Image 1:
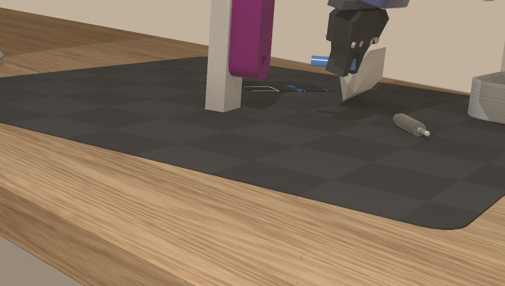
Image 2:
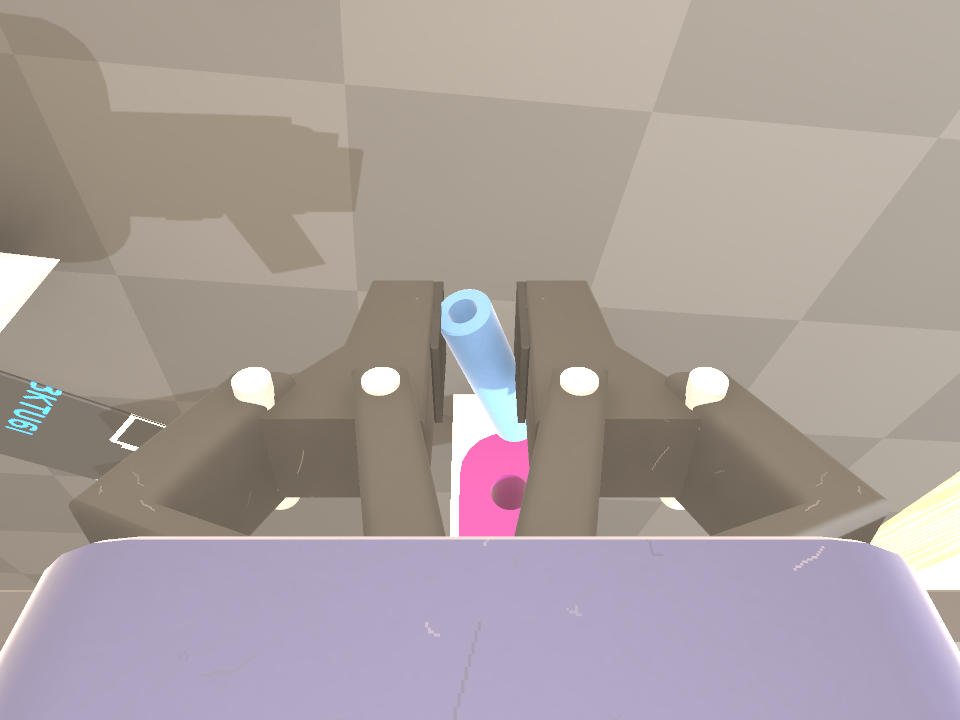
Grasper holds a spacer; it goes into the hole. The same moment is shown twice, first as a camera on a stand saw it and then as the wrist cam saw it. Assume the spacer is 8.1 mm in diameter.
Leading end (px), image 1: (311, 61)
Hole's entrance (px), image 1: (264, 60)
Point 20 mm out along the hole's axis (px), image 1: (288, 63)
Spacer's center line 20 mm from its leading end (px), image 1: (339, 63)
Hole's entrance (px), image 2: (509, 492)
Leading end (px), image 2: (516, 420)
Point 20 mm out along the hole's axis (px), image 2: (513, 448)
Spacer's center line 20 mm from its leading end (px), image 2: (485, 357)
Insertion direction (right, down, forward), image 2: [0.00, 0.58, 0.82]
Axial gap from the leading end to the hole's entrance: 38 mm
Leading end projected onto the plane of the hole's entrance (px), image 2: (509, 509)
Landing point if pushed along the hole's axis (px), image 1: (264, 55)

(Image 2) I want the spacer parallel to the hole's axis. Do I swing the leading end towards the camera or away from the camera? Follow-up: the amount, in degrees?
2° towards

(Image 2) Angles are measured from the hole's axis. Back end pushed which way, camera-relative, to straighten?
Away from the camera.

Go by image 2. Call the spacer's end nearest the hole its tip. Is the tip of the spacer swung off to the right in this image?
Yes.

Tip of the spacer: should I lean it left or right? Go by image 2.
Left.

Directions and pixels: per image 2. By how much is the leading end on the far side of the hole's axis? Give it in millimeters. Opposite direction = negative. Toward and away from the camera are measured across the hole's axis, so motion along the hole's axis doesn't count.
-4

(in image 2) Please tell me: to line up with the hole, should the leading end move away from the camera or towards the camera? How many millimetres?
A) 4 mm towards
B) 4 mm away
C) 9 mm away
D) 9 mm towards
B

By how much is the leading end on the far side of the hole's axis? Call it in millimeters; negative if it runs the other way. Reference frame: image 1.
0
